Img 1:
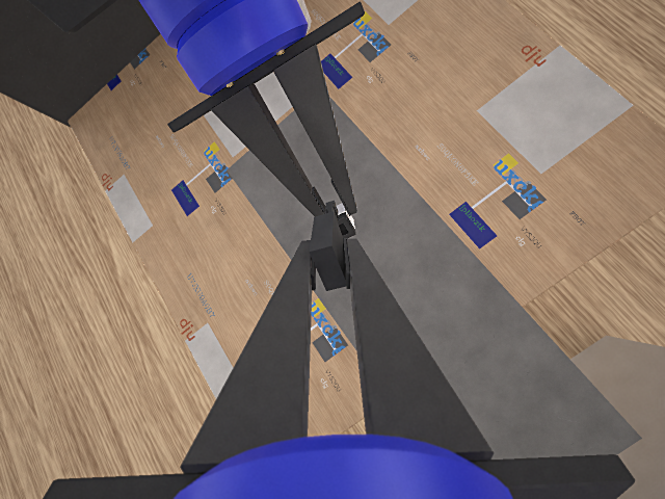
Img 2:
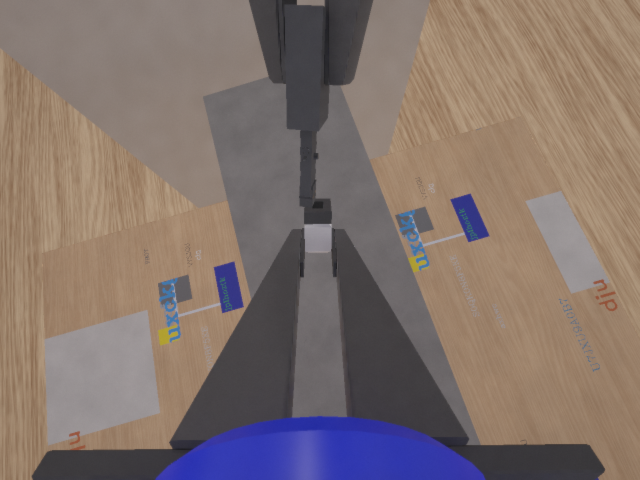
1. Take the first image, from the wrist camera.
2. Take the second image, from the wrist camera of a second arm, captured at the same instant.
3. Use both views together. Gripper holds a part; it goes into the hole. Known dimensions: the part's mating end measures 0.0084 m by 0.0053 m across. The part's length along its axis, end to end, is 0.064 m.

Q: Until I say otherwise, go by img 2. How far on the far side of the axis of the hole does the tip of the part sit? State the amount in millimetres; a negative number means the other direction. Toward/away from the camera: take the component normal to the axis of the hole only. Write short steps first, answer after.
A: Img 2: leading end at [307, 202], hole at [317, 204]
Img 1: leading end at [332, 207], hole at [342, 229]
Let g be the gap along the axis, d the offset away from img 2's camera, and s the offset to the right in img 2
s ≈ -4.6 mm
In img 2 it looks 0.7 mm out along the axis: 0.91 g + 0.4 d + 0.01 s = 0.7
In img 1 it looks -14.7 mm out along the axis: 0.51 g + 0.8 d + 0.32 s = -14.7
Solving: g = 11.2 mm, d = -23.7 mm
Final answer: -23.7
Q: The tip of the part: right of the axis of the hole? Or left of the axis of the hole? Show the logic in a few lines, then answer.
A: Leading end at [307, 202], hole at [317, 204]
Gap along the axis ≈ 11.4 mm
Pushed straight in, it lands at [308, 227]
Its miss has a component of 9.8 px left
Scale that way ≈ 2.16 px/mm
Offset = 9.8 / 2.16 = 4.5 mm
Final answer: left
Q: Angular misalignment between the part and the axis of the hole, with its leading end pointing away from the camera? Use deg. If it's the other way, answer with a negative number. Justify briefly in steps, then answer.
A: If it were straight, the part would be seen about 66° from end-on
It's seen about 65° from end-on
Its tail end leans 66 - 65 = 1° toward the camera, so its leading end points away from the camera
Final answer: 1
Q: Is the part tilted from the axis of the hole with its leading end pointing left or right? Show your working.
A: Leading end at [307, 202]
50 mm back along its center line: [310, 63]
If it were straight, that would be at [304, 63]
The difference has a component of 6.3 px right
At about 3.05 px/mm, that's 6.3 / 3.05 = 2.1 mm
Its tail end leans asin(2.1 / 50) = 2° that way, so its leading end points left
Final answer: left
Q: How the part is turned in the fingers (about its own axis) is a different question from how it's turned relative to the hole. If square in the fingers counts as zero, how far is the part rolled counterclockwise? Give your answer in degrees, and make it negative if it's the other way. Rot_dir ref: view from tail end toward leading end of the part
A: 17
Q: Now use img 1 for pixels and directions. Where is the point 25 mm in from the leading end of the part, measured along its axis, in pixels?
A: [331, 226]
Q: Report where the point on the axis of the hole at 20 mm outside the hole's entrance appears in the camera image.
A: [344, 245]
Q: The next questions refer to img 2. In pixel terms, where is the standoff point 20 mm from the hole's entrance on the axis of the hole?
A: [317, 164]
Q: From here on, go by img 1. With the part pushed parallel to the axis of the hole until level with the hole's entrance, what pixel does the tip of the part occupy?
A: [331, 199]
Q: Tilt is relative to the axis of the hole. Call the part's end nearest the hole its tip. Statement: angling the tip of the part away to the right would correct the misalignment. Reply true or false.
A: false
